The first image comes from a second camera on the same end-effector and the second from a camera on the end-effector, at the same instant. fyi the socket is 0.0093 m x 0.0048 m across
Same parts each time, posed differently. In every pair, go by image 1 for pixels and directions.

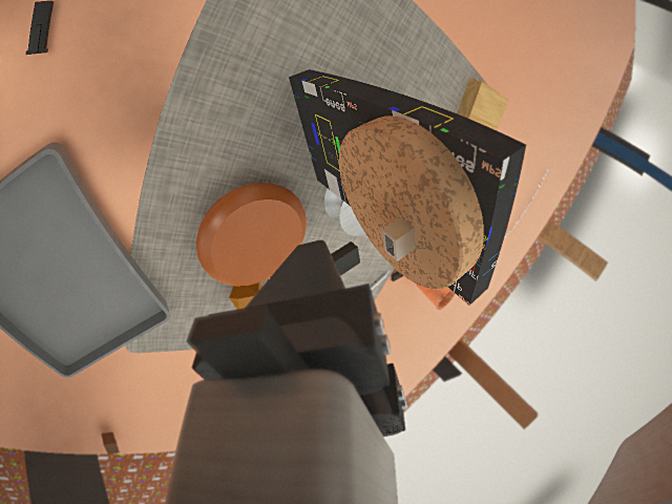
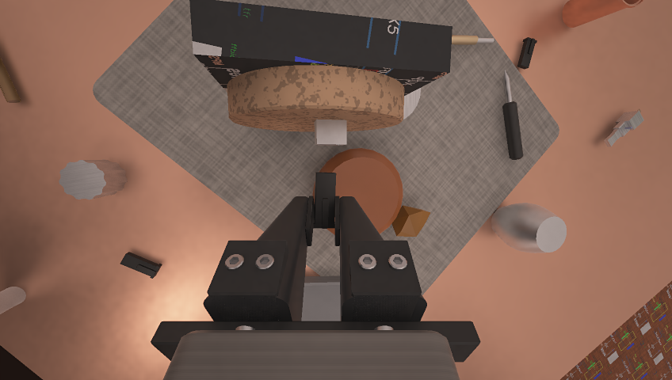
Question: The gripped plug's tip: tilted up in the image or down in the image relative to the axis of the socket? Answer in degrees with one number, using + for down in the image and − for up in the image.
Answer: +0.2
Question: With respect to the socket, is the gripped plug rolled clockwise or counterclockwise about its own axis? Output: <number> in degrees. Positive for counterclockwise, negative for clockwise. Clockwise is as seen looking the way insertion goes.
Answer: +1.9
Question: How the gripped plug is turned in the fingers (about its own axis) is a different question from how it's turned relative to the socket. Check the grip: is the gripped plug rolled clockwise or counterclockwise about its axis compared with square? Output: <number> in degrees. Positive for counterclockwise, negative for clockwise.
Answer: -9.4
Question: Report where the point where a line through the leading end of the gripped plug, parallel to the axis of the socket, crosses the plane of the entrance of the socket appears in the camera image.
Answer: (380, 236)

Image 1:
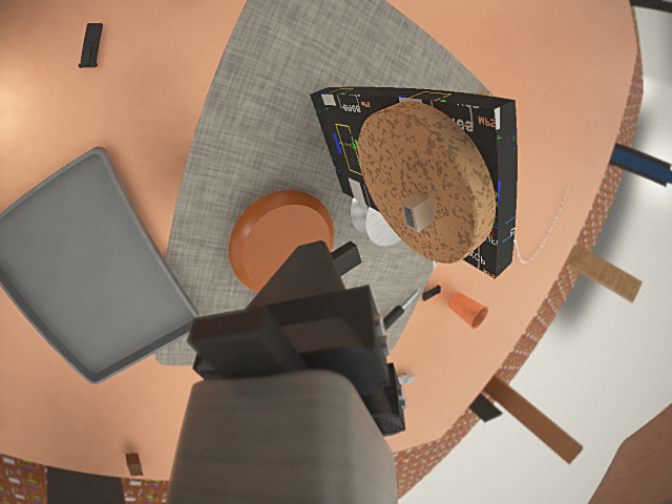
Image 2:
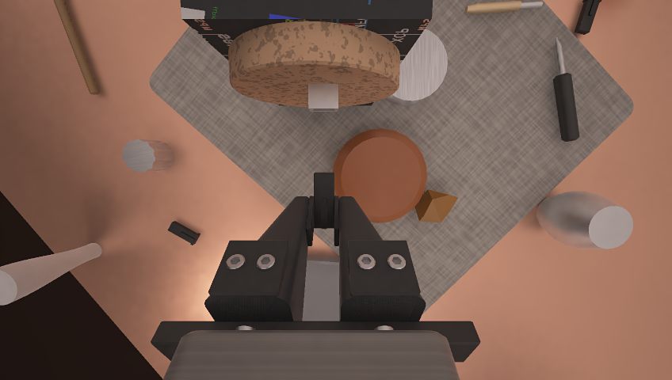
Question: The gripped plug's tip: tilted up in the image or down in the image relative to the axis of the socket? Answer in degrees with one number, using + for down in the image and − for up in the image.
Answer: 0.0
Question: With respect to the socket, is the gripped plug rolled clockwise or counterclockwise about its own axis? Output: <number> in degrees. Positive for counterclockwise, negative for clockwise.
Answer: 0.0
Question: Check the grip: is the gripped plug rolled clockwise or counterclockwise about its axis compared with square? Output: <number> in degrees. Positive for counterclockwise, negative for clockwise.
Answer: 0.0
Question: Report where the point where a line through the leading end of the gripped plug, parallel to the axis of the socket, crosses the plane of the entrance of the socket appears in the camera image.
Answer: (409, 217)

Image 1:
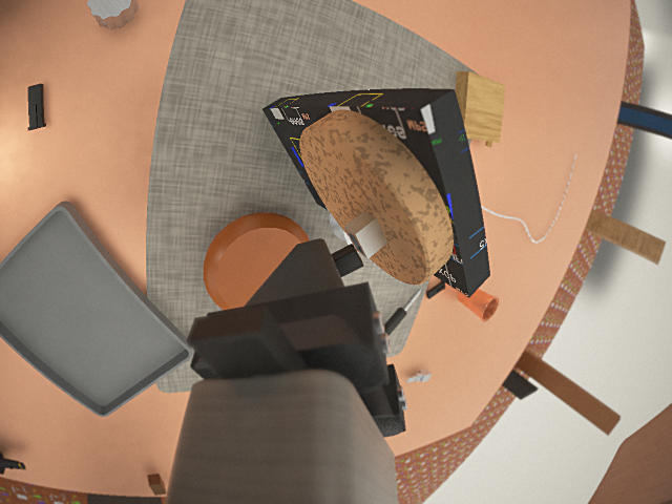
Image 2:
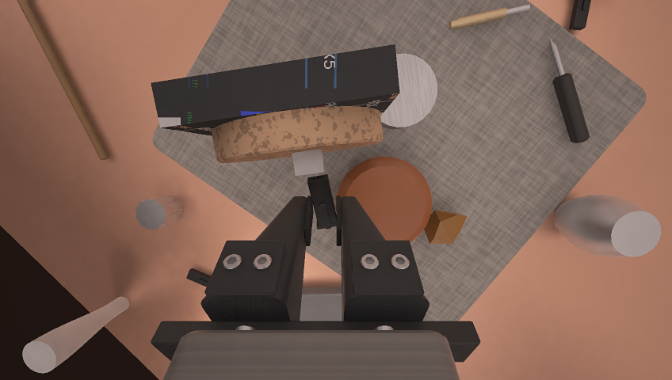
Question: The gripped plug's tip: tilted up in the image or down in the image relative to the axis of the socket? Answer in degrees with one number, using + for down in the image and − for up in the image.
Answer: +11.9
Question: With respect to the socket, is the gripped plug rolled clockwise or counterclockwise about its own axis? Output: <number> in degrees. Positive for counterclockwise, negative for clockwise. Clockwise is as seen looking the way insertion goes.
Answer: -2.5
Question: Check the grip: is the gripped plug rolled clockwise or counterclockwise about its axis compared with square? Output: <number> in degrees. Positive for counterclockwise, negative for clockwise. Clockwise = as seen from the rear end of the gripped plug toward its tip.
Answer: -3.3
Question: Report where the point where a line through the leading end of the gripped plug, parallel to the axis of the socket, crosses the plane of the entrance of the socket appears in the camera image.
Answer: (362, 251)

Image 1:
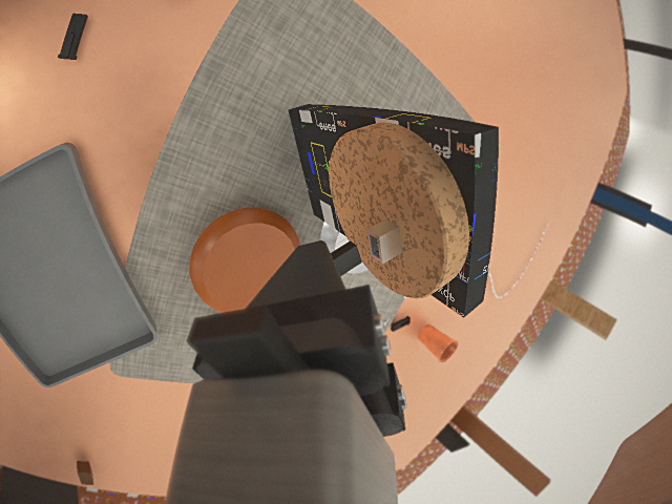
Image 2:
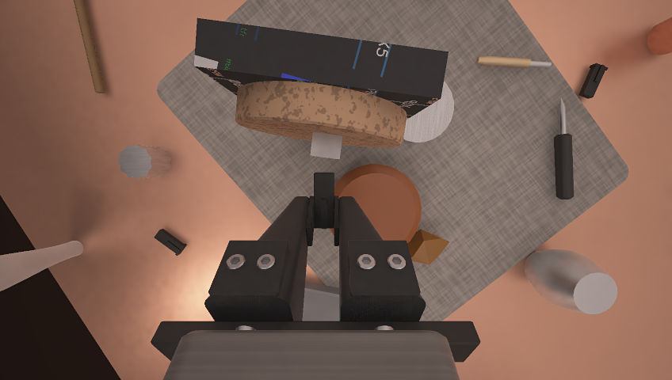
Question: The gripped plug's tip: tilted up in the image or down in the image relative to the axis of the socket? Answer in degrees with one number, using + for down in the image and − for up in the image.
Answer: -4.5
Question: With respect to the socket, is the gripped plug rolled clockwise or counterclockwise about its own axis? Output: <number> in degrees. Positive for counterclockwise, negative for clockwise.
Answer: 0.0
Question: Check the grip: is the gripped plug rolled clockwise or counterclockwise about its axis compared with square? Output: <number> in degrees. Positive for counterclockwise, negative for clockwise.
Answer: 0.0
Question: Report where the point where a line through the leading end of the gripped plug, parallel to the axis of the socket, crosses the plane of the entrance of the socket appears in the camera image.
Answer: (370, 244)
